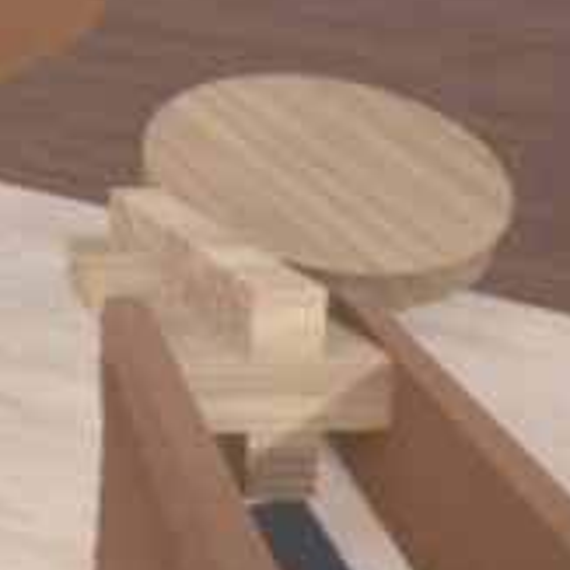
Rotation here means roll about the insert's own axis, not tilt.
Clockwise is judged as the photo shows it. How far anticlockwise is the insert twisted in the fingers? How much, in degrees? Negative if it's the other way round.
0
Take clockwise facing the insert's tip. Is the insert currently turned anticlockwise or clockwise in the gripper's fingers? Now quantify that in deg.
0°
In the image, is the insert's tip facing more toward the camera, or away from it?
away
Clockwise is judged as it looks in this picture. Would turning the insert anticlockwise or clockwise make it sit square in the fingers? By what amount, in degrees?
0°
